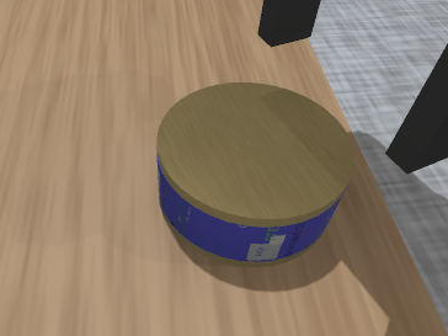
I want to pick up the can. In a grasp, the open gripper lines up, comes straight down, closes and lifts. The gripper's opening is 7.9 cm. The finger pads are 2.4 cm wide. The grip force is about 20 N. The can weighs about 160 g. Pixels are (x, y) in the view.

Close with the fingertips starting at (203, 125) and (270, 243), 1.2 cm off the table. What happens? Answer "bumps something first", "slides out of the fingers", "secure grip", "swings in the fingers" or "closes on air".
bumps something first
